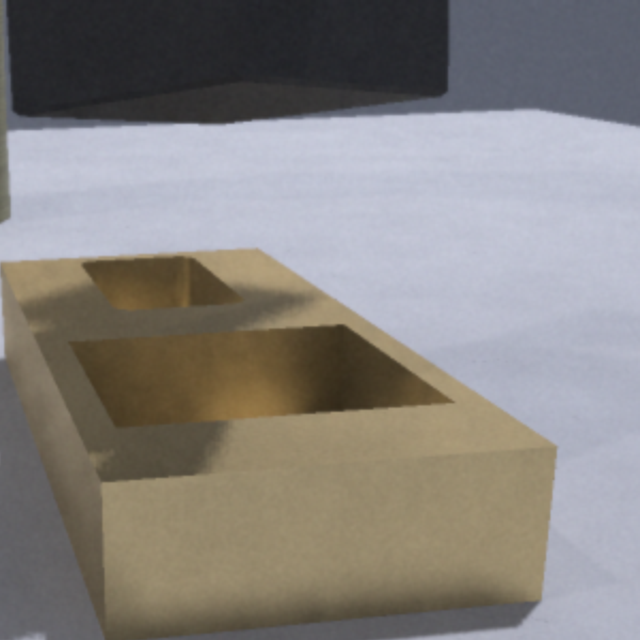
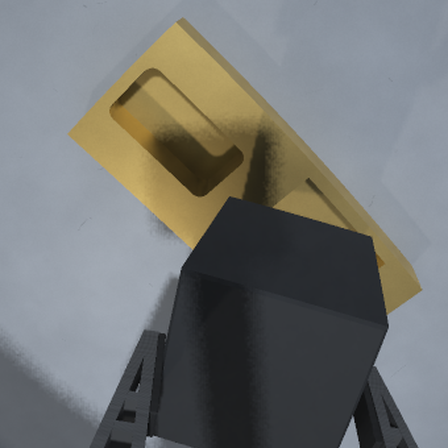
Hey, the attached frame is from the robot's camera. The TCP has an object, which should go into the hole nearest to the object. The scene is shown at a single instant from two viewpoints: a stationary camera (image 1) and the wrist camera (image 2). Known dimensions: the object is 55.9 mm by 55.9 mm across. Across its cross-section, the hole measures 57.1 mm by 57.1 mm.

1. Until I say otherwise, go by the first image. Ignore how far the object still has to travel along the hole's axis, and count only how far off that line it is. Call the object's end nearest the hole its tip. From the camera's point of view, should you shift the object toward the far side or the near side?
The near side

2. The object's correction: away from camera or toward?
Toward the camera.

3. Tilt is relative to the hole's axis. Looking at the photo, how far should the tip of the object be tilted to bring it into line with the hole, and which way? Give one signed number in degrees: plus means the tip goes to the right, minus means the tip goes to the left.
-2°

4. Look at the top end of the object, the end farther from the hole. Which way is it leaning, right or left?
Left

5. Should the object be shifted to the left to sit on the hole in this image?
No

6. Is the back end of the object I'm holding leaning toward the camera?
No.
